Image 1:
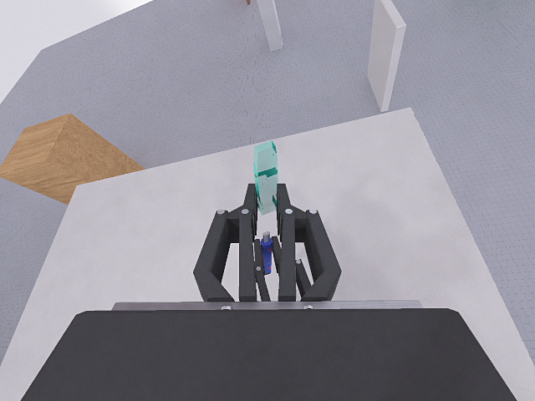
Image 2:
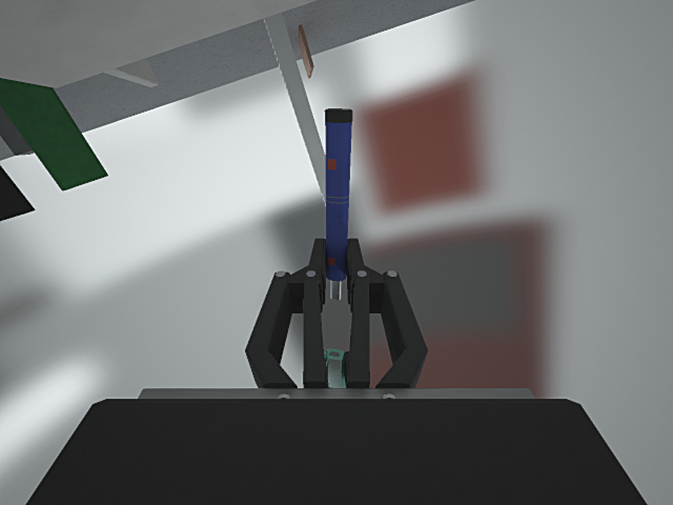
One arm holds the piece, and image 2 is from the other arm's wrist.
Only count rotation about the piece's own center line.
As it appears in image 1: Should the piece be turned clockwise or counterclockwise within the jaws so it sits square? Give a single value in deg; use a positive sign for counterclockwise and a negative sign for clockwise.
-24
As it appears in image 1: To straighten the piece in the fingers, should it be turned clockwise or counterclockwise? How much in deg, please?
clockwise, 24°
